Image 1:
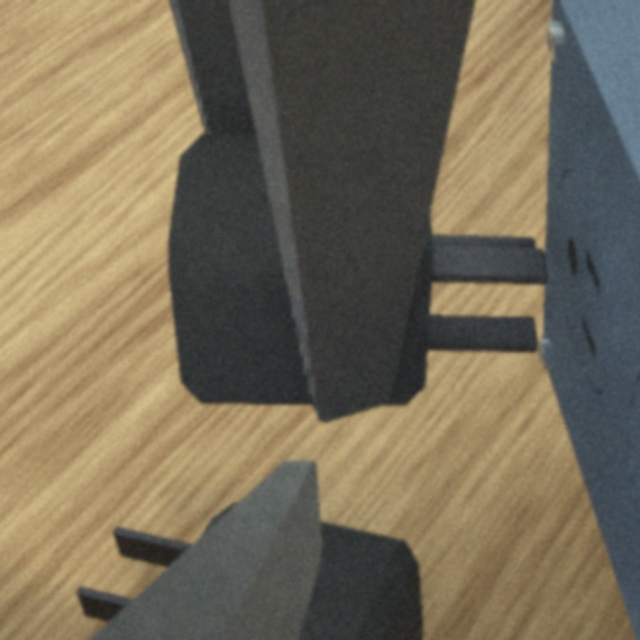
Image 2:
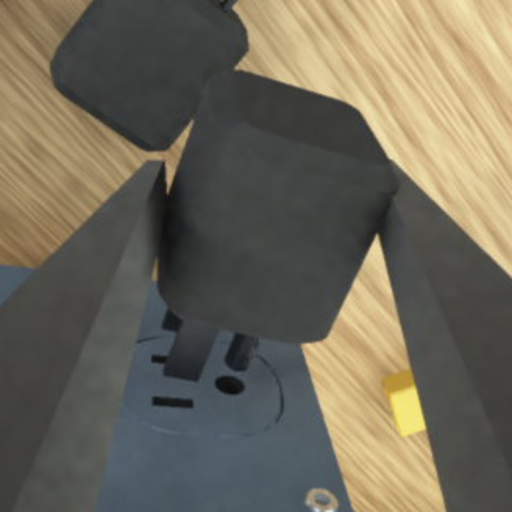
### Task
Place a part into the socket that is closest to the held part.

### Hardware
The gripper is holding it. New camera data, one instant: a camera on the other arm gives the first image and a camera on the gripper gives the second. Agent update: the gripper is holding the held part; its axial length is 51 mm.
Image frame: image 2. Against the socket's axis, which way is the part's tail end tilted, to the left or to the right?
Right

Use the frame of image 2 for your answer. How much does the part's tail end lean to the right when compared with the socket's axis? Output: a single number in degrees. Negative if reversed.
9

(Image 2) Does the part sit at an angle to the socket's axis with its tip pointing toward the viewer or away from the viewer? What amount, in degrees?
3 degrees away

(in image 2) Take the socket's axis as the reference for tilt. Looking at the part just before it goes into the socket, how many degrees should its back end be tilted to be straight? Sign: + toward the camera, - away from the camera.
-3°

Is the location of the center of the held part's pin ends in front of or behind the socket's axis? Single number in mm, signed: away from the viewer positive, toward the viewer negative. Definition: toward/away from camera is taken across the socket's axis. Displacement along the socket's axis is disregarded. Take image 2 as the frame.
-2.0

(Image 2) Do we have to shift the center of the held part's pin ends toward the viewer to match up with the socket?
No

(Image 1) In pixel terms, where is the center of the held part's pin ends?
[538, 278]

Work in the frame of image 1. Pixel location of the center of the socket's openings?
[582, 282]

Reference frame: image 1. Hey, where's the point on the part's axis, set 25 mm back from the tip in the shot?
[364, 274]

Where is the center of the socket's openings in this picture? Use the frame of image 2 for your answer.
[198, 382]

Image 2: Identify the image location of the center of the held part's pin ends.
[205, 358]

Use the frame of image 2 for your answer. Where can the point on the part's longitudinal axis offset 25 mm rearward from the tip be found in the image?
[251, 246]

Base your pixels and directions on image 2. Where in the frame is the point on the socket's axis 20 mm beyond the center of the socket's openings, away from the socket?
[218, 290]

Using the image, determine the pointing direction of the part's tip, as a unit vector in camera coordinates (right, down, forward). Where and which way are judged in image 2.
[-0.35, 0.86, 0.37]

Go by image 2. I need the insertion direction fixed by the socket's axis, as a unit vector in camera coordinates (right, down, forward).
[-0.20, 0.92, 0.33]

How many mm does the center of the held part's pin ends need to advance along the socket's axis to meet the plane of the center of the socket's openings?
6.7 mm

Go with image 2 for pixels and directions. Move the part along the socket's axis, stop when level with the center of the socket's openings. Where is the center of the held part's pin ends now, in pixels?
[199, 389]

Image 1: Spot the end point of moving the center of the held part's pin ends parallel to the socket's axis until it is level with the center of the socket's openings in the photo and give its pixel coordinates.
[583, 272]
